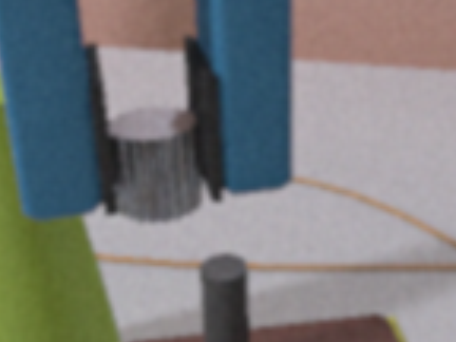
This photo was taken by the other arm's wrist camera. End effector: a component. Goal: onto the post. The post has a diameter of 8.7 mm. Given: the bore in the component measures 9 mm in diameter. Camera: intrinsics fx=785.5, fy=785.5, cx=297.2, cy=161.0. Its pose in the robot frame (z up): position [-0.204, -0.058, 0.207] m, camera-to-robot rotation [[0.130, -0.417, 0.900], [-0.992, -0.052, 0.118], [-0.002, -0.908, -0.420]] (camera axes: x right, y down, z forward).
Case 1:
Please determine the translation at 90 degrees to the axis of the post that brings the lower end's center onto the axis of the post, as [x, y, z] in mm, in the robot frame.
[2.1, -10.2, 0.0]
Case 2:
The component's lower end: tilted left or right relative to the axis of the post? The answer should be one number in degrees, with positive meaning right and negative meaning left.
+1.0
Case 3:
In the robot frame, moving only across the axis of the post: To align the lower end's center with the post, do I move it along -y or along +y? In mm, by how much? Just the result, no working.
-y, 10.2 mm
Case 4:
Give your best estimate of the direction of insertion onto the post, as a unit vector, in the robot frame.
[0.00, 0.00, -1.00]
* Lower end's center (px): (160, 202)
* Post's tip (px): (223, 266)
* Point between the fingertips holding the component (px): (157, 179)
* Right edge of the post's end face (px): (247, 264)
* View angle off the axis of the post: 57.7°
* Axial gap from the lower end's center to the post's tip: 13.5 mm
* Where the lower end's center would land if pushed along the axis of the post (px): (165, 268)
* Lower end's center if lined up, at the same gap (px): (220, 200)
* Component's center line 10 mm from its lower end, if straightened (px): (155, 149)
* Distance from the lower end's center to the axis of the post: 10.4 mm
